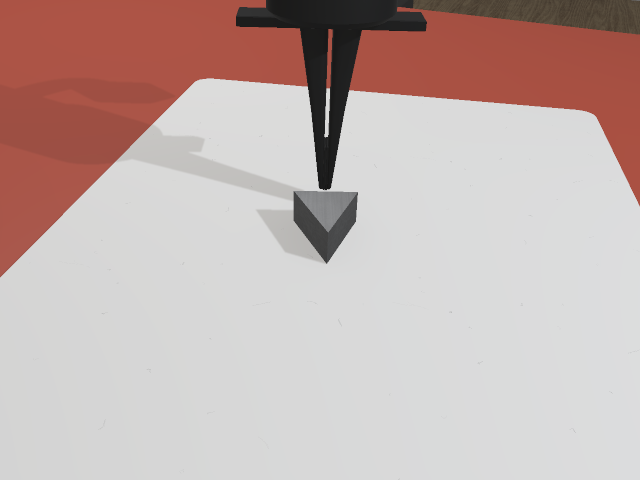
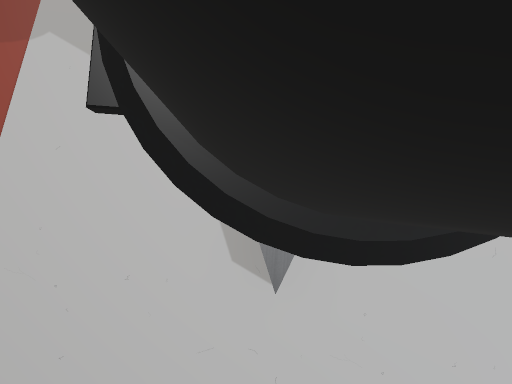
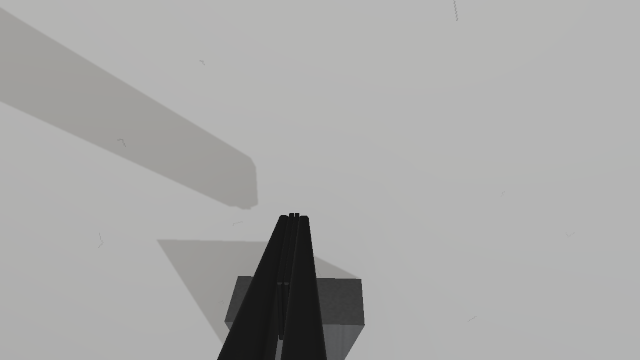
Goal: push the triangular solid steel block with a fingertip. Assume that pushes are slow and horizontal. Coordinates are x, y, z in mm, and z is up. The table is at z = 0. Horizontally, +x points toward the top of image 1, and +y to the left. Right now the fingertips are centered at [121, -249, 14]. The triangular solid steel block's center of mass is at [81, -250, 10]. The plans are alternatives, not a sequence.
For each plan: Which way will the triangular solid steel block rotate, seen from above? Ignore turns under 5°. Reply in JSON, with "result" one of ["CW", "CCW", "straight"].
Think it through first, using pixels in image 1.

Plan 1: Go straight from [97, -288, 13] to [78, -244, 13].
Center of mass: [325, 219]
Path: [387, 205] to [316, 218]
Looking along the push, its line passes 1 mm left of the center of mass.
The fingertip meets that side 45° from head-on, so it slides along it, and the force ends up right of the center of mass.
That turns it counterclockwise.
Answer: {"result": "CCW"}

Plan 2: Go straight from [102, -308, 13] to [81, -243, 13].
Center of mass: [325, 219]
Path: [418, 201] to [314, 215]
Looking along the push, its line passes 2 mm right of the center of mass.
The fingertip meets that side 39° from head-on, so it slides along it, and the force ends up right of the center of mass.
That turns it counterclockwise.
Answer: {"result": "CCW"}

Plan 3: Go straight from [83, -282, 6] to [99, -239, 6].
Center of mass: [325, 219]
Path: [378, 226] to [309, 211]
Looking along the push, its line passes 13 mm right of the center of mass.
Pushing on the right turns it counterclockwise.
Answer: {"result": "CCW"}

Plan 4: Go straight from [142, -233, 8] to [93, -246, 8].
Center of mass: [325, 219]
Path: [300, 177] to [320, 213]
The line of the push goes through the center of mass.
That leaves almost no lever to turn it.
Answer: {"result": "straight"}

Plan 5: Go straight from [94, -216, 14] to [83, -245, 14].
Center of mass: [325, 219]
Path: [271, 202] to [318, 212]
The line of the push goes through the center of mass.
The fingertip meets that side 44° from head-on, so it slides along it, and the force ends up left of the center of mass.
That turns it clockwise.
Answer: {"result": "CW"}
